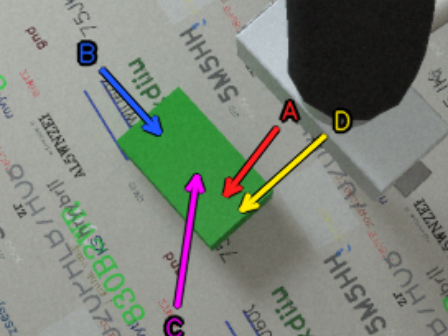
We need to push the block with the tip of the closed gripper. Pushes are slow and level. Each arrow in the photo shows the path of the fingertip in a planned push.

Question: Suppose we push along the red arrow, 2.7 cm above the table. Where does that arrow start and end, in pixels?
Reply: From (276, 129) to (226, 194)

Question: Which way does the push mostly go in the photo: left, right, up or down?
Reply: down

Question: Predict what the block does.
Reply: It slides, and turns clockwise by about 30° (seen from above).
